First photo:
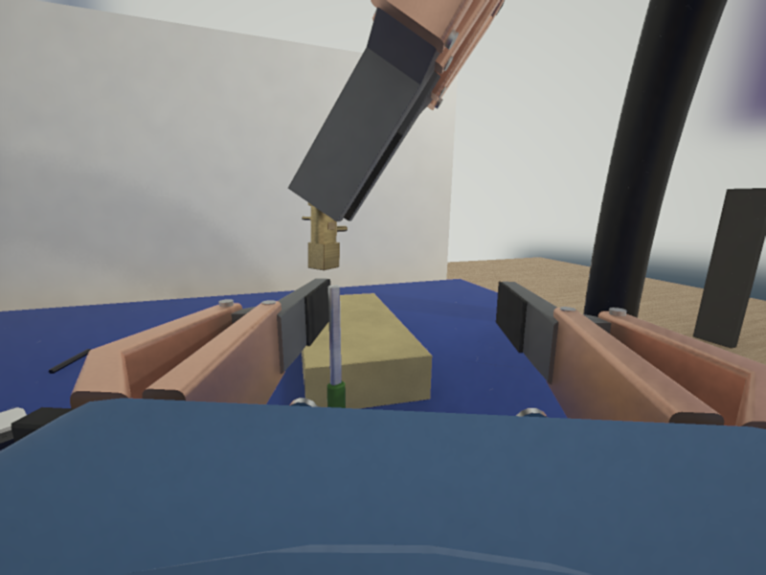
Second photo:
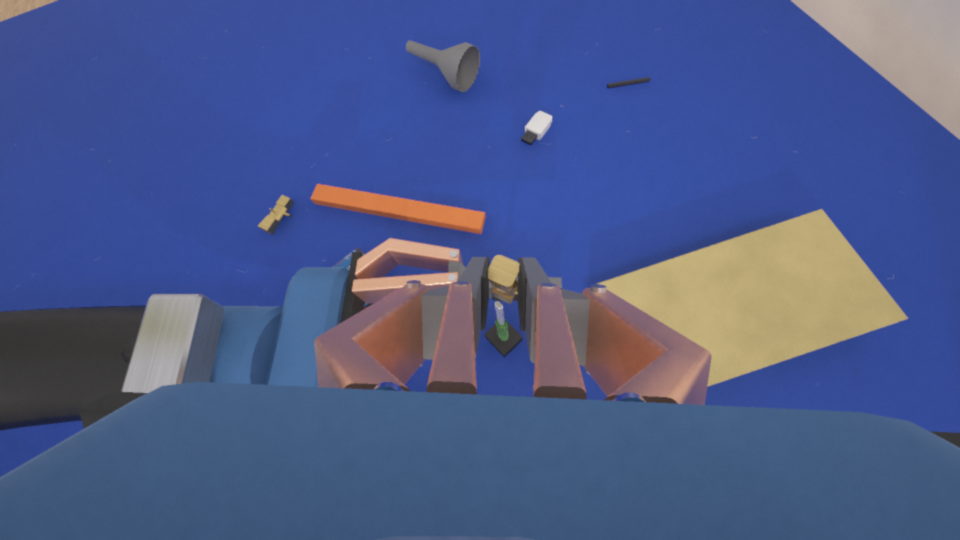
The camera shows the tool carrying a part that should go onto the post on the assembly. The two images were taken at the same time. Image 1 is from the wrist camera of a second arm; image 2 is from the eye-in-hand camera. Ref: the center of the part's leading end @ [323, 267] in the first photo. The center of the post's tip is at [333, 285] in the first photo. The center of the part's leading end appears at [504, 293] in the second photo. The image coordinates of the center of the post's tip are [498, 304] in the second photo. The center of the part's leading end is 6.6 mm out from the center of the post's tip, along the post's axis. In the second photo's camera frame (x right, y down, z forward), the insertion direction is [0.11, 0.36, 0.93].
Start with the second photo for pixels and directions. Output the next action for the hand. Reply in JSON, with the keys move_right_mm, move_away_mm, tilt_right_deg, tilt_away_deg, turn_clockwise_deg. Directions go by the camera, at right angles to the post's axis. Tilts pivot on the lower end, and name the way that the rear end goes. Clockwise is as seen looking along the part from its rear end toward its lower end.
{"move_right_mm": -4.1, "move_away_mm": -4.4, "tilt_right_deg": 0, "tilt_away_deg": 2, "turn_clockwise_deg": 21}

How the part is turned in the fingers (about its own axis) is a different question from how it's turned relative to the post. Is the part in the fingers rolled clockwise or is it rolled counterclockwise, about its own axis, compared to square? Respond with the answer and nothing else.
clockwise
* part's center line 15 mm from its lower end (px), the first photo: [324, 231]
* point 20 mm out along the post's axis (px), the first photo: [332, 236]
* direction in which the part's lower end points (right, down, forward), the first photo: [-0.04, 0.97, 0.23]
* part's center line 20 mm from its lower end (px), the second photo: [504, 282]
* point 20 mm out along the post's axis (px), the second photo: [497, 294]
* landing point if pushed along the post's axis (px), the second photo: [505, 296]
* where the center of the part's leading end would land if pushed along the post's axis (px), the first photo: [324, 283]

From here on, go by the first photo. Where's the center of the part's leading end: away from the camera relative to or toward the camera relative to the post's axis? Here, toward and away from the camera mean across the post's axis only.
away
